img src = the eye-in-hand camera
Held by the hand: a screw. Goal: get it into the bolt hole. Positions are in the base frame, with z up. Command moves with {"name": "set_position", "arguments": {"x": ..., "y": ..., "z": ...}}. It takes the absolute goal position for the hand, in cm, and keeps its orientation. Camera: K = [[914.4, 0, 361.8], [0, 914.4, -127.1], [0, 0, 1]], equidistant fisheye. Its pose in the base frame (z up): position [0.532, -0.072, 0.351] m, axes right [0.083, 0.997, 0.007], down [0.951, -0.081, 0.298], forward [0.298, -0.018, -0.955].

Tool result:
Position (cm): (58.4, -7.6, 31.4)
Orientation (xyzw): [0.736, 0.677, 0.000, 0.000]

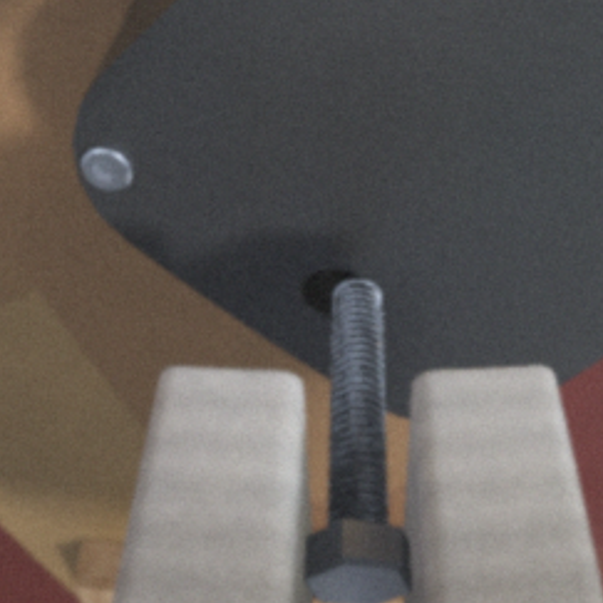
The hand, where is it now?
(58.4, -7.6, 31.4)

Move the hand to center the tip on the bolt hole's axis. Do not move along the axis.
{"name": "set_position", "arguments": {"x": 58.7, "y": -7.8, "z": 31.4}}
